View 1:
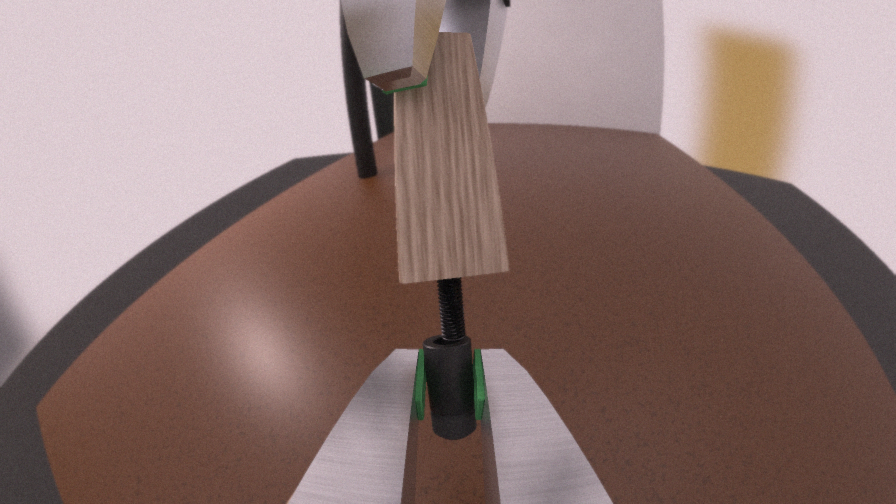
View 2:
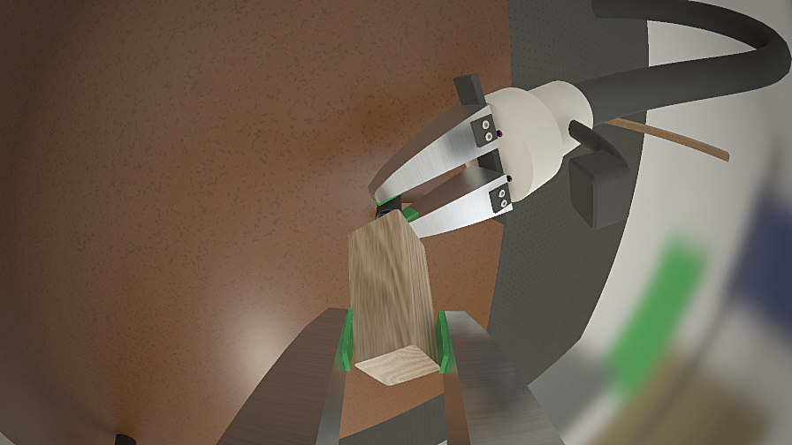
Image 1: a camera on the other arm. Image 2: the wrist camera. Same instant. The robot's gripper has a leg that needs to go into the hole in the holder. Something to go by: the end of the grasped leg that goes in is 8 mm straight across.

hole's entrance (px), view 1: (446, 340)
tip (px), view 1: (453, 336)
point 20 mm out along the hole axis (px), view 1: (441, 278)
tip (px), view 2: (384, 218)
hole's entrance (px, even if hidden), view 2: (388, 220)
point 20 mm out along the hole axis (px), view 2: (386, 242)
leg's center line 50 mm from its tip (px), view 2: (390, 279)
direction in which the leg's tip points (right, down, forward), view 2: [-0.08, -0.55, 0.83]
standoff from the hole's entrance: 0.5 mm
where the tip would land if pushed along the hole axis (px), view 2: (384, 218)
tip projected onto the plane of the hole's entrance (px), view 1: (454, 338)
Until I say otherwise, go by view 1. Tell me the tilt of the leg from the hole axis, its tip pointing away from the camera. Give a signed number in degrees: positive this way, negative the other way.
6
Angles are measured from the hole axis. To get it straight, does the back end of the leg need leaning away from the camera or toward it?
Away from the camera
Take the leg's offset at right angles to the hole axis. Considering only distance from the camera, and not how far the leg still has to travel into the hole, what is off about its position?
It is too far from the camera
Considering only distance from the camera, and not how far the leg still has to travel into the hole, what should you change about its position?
Move it closer to the camera
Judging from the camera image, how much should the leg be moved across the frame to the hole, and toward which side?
2.4 mm toward the left
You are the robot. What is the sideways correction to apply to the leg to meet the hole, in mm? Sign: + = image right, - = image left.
-2.4 mm
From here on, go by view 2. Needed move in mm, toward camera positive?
-1.6 mm
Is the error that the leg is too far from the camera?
No
